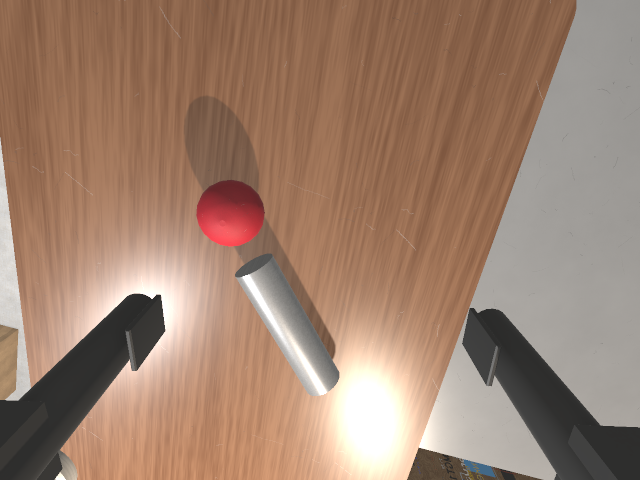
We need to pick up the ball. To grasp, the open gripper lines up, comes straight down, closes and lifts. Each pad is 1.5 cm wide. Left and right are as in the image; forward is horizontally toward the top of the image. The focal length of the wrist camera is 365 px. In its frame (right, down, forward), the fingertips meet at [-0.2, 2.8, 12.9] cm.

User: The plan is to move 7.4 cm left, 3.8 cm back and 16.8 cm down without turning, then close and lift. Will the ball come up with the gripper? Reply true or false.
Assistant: false

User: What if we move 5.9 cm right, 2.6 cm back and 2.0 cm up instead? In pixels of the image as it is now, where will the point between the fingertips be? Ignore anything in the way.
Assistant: [495, 422]

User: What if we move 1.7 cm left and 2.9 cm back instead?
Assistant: [269, 384]

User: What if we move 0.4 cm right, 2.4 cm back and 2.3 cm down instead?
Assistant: [326, 339]

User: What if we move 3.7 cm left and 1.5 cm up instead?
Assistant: [196, 343]
